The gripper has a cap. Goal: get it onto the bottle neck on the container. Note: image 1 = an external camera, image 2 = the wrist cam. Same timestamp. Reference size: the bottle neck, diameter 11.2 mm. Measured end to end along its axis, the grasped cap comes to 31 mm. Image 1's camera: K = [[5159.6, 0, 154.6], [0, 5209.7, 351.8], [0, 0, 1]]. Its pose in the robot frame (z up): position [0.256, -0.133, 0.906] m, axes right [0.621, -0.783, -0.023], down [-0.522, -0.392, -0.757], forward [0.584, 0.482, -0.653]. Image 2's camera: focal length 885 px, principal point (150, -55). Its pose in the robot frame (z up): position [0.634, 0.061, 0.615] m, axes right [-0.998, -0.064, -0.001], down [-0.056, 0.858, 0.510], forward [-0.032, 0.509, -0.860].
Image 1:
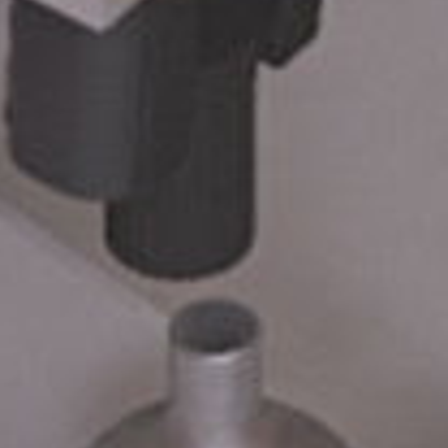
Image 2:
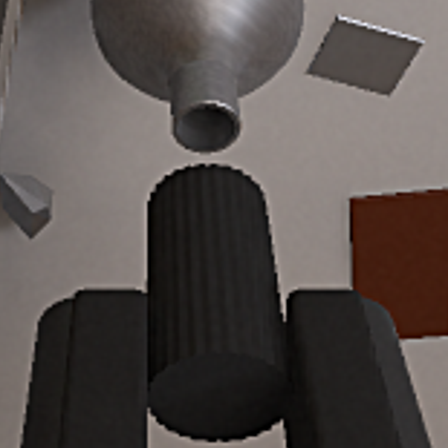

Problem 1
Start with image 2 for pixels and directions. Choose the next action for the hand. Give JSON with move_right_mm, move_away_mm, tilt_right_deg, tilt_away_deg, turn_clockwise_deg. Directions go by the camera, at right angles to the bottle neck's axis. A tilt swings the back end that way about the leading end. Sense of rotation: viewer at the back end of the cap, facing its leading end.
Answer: {"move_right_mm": 0.9, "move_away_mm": -5.0, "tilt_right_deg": 0, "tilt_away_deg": 1, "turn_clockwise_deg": 0}
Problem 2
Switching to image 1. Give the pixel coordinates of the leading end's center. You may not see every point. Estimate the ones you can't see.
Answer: (179, 232)
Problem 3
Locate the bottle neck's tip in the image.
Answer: (214, 327)
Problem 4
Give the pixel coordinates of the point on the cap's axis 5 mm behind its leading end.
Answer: (179, 199)
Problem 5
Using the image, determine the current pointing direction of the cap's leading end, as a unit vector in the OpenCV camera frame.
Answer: [0.01, 0.75, 0.66]
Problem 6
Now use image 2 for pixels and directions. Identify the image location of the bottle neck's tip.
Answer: (206, 128)
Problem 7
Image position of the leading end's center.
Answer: (206, 207)
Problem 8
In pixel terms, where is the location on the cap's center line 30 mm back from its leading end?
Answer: (219, 391)
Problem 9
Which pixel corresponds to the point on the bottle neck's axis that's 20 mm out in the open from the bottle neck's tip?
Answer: (214, 226)
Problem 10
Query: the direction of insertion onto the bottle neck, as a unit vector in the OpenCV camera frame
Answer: [0.00, -0.51, 0.86]
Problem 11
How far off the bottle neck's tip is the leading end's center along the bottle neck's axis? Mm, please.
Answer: 12 mm
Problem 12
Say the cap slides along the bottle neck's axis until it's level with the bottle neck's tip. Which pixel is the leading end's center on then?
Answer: (202, 152)
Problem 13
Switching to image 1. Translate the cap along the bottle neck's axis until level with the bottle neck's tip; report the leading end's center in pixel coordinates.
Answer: (181, 309)
